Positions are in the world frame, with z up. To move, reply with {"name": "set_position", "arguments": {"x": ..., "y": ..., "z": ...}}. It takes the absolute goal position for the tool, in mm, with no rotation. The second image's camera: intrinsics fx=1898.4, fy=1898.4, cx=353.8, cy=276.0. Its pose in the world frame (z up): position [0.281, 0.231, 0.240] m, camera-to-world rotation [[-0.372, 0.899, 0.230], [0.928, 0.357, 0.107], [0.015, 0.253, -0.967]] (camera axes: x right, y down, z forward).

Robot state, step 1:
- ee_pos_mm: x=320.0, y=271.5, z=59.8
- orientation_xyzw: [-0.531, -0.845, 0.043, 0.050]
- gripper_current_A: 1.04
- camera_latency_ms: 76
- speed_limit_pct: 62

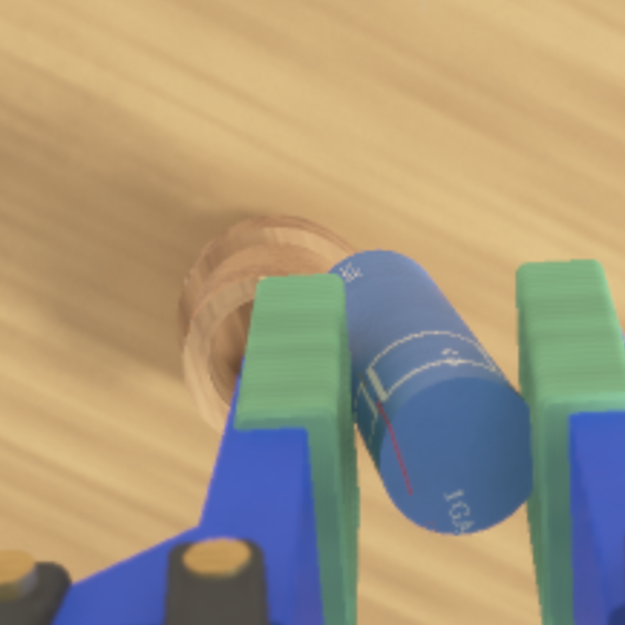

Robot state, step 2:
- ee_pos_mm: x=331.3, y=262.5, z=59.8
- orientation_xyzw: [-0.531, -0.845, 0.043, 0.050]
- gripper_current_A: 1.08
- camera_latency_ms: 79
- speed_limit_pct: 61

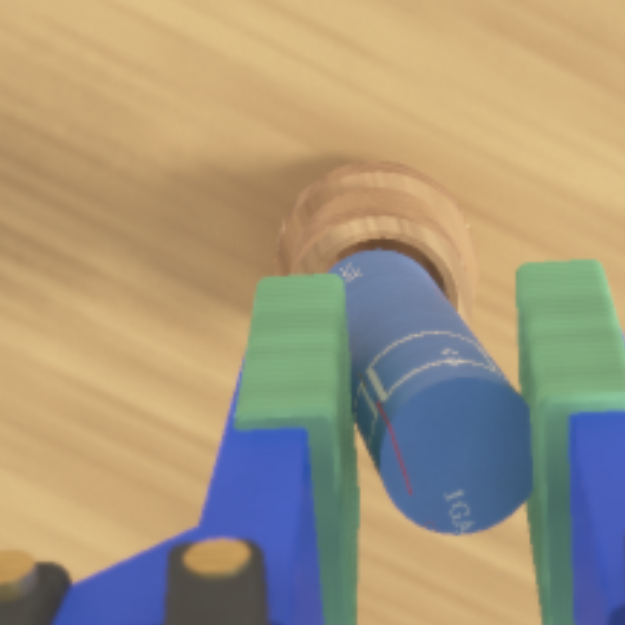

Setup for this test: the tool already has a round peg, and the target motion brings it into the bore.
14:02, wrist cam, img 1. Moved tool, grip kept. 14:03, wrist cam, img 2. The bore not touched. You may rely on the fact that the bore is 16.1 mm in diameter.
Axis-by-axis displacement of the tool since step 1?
x=11.3, y=-9.0, z=0.0

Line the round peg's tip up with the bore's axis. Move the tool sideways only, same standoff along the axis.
{"name": "set_position", "arguments": {"x": 332.4, "y": 263.8, "z": 59.8}}
